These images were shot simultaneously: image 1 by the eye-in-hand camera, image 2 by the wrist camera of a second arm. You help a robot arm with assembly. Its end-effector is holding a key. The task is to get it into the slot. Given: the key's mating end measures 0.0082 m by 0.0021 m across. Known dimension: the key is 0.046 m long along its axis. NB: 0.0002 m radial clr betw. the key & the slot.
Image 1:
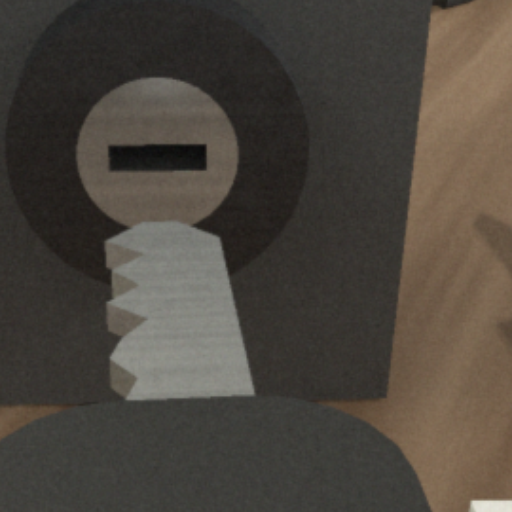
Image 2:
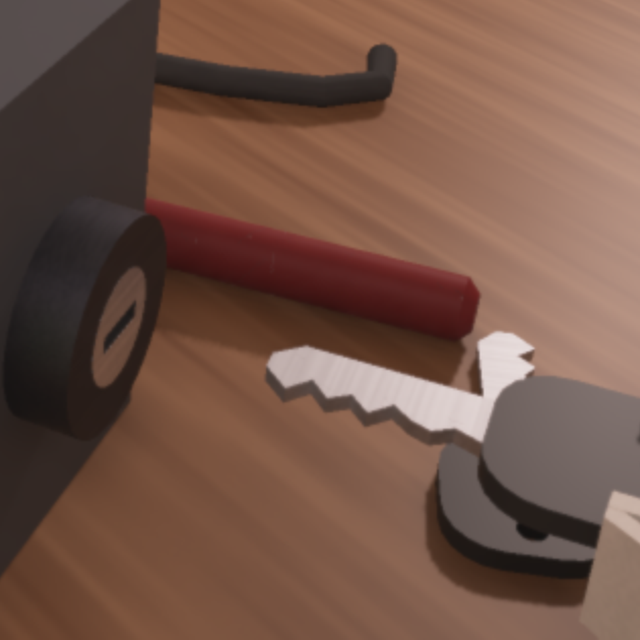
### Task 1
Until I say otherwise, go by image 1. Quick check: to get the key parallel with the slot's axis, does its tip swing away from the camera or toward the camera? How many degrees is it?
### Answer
0°
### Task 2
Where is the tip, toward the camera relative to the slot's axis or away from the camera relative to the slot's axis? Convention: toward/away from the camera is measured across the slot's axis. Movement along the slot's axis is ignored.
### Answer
toward
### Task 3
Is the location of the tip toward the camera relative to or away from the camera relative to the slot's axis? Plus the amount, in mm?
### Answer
toward, 1 mm
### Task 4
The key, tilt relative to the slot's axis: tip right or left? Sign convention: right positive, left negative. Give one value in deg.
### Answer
-3
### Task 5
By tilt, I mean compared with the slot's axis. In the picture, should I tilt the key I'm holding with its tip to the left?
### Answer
No
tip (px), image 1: (159, 234)
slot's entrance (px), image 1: (157, 157)
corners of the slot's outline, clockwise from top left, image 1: (107, 144), (206, 143), (206, 170), (109, 171)
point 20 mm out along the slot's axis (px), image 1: (157, 258)
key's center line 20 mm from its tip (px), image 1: (177, 380)
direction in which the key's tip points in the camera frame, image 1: [-0.08, -0.56, 0.83]
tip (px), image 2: (269, 366)
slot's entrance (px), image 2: (119, 326)
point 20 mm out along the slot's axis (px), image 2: (283, 380)
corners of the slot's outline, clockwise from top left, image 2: (135, 298), (134, 316), (102, 356), (103, 338)
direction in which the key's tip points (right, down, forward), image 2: [-0.92, -0.22, 0.32]
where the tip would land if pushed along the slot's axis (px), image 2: (120, 318)
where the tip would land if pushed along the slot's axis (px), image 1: (159, 146)
